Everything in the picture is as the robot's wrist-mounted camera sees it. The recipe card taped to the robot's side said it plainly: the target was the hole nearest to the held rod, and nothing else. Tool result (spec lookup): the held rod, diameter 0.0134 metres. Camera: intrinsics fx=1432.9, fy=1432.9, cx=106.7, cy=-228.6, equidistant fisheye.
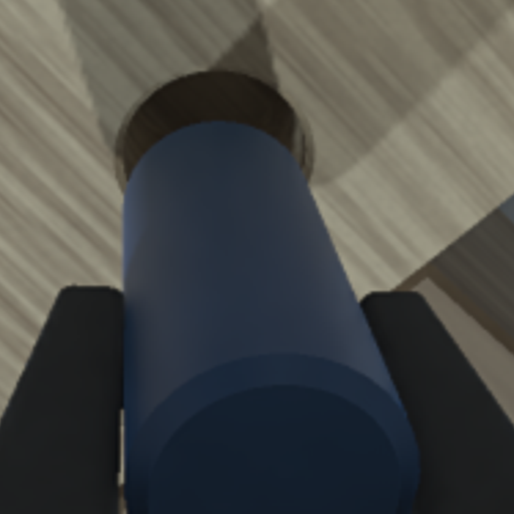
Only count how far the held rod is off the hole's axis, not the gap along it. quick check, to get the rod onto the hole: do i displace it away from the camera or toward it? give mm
toward the camera, 2 mm

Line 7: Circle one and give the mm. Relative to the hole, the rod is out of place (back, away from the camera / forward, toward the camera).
Back, away from the camera, 2 mm

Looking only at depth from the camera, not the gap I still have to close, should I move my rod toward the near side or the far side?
Toward the near side.

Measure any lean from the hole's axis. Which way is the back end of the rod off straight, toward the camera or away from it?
Toward the camera, by 9°.

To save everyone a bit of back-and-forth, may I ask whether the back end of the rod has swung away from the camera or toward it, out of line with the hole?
Toward

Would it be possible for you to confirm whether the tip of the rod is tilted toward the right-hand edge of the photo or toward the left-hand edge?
It is tilted toward the left-hand edge.

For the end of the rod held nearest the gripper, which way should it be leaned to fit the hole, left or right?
left

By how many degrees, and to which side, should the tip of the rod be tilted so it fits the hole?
2° to the right
